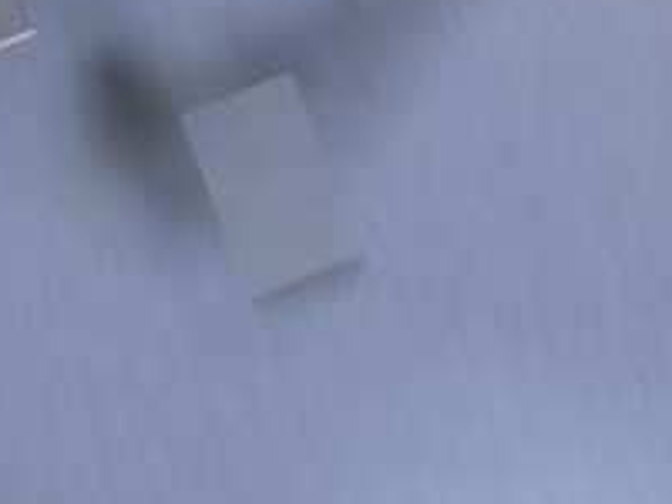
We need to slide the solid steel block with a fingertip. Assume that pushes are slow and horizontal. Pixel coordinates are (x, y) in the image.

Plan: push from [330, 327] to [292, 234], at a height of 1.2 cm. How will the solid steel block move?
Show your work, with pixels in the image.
In the image, it goes mostly up.
The center of mass is at [274, 190].
The push's line passes through the center of mass.
Pushing up, through the center of mass, slides it with almost no turn.
Answer: It slides along with almost no turn.
